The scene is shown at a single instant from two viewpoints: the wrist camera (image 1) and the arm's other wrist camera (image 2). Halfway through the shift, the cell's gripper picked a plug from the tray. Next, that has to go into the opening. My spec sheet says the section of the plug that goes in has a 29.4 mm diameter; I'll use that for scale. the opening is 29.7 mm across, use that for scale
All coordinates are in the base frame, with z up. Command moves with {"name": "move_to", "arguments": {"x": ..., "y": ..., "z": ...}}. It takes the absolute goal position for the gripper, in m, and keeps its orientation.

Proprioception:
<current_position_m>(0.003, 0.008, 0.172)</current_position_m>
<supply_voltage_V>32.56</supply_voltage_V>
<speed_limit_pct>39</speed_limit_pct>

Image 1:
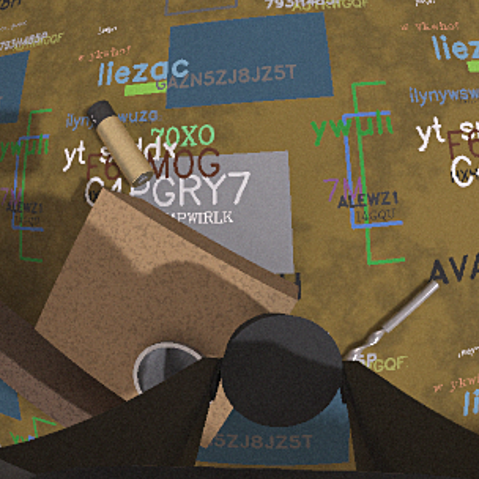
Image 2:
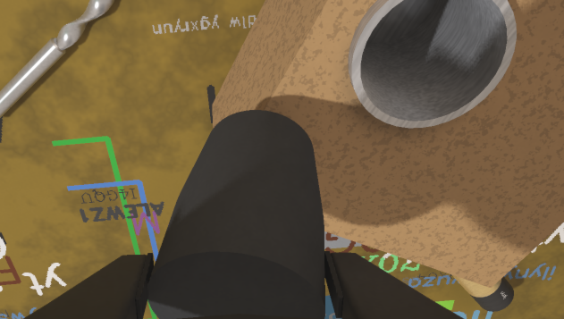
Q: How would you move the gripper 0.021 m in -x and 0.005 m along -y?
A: {"name": "move_to", "arguments": {"x": -0.018, "y": 0.003, "z": 0.172}}

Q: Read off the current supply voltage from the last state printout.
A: 32.56 V

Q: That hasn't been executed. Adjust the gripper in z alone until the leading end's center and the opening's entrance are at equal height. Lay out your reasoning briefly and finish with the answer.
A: Now at (0.003, 0.008, 0.172)
Move by (0.000, 0.000, -0.004)
x: 0.003 + 0.000 = 0.003
y: 0.008 + 0.000 = 0.008
z: 0.172 - 0.004 = 0.168
Final answer: {"name": "move_to", "arguments": {"x": 0.003, "y": 0.008, "z": 0.168}}
